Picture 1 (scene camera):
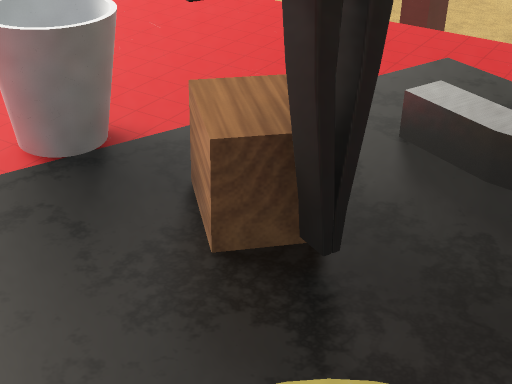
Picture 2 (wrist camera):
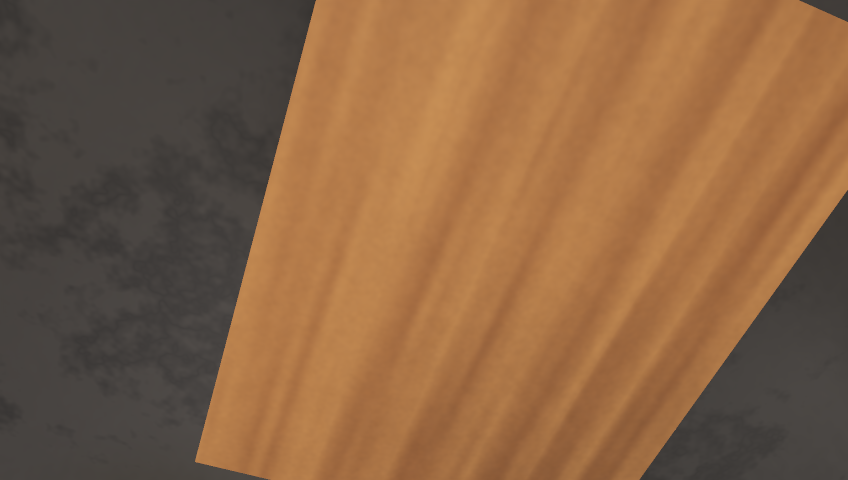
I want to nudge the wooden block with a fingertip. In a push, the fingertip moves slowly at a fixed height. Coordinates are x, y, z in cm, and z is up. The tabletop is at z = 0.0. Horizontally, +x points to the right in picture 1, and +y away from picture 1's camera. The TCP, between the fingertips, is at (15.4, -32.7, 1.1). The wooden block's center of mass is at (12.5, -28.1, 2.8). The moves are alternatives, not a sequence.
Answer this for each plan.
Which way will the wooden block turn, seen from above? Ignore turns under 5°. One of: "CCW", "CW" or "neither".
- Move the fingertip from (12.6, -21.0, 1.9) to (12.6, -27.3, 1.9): neither
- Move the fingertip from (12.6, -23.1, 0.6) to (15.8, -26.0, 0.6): CW
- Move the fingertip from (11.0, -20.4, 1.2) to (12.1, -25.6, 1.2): neither
